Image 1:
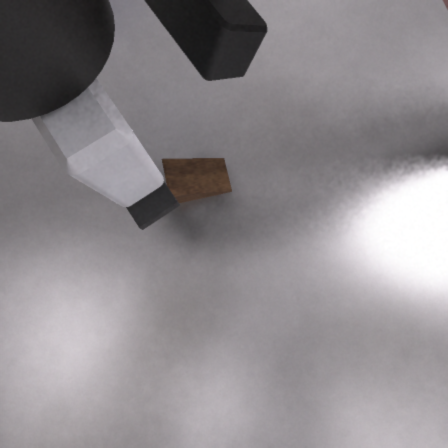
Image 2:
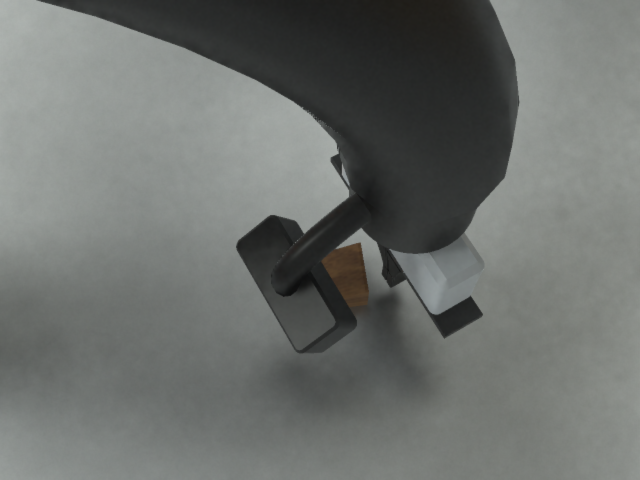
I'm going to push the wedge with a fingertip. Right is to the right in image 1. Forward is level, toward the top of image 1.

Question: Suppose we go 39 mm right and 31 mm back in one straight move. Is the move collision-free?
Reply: No
